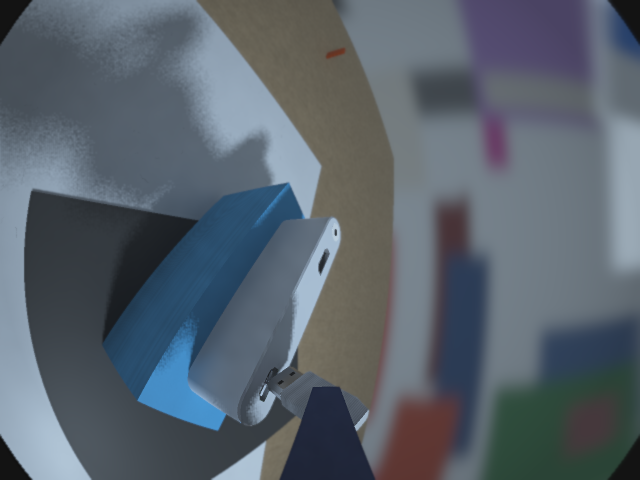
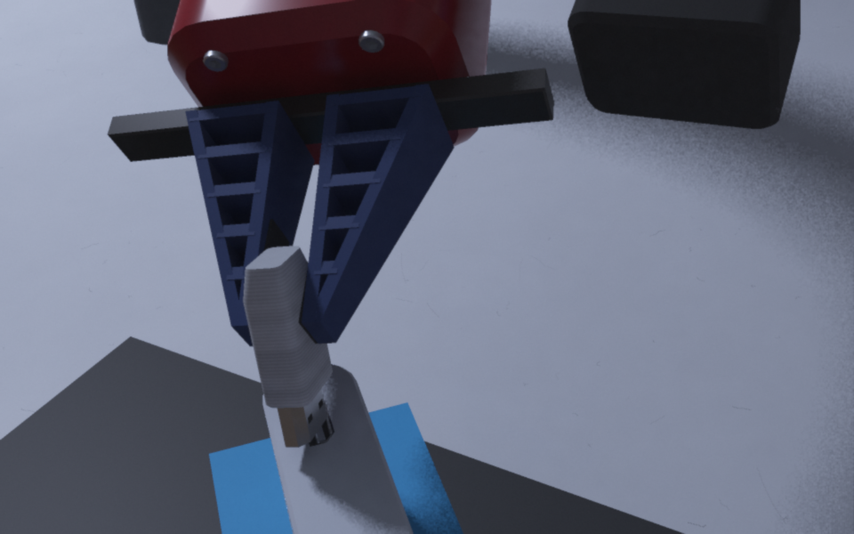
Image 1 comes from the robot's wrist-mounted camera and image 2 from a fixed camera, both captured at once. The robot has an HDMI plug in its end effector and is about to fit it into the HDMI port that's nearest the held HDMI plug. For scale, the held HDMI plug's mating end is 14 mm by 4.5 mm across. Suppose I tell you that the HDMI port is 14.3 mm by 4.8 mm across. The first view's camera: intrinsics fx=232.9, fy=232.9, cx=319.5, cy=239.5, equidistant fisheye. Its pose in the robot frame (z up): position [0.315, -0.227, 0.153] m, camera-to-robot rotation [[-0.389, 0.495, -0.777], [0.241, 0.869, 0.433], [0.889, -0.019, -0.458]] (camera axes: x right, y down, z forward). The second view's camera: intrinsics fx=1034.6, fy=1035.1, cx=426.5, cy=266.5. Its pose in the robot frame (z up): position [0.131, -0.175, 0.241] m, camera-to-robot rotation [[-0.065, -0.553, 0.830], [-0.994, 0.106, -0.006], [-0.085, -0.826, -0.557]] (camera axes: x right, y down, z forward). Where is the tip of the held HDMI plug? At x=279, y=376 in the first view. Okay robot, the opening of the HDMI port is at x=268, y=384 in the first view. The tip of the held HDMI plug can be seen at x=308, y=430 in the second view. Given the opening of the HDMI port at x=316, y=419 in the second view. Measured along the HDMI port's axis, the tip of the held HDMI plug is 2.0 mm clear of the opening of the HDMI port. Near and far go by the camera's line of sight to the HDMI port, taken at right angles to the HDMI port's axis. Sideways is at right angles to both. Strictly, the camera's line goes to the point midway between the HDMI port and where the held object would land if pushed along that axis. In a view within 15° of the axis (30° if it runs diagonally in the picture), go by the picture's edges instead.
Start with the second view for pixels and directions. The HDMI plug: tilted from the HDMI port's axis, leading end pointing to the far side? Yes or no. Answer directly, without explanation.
No
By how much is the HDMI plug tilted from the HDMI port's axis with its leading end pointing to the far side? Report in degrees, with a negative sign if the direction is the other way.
-15.7
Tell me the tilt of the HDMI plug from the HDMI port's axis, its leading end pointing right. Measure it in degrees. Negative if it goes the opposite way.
0.4
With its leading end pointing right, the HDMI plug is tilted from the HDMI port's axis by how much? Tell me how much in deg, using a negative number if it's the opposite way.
0.4
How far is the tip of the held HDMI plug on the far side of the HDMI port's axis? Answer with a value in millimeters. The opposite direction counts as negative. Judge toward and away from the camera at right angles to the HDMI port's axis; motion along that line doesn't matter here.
-5.1
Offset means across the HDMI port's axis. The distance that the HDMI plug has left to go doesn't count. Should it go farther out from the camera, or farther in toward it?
Farther out from the camera, 5.1 mm.
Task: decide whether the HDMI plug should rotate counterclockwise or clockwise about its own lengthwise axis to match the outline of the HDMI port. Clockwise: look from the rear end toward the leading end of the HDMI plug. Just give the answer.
Counterclockwise
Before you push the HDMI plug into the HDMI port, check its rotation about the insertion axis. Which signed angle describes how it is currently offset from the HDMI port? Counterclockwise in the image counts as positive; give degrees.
-28.5°
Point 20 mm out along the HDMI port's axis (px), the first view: x=313, y=399
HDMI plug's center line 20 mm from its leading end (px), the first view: x=318, y=402
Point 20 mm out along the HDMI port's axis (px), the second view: x=301, y=342
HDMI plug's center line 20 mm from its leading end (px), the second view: x=289, y=338
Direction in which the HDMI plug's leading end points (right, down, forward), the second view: [0.15, 0.94, 0.32]
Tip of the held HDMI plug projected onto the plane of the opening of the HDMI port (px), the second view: x=310, y=437
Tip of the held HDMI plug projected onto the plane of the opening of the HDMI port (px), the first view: x=275, y=374
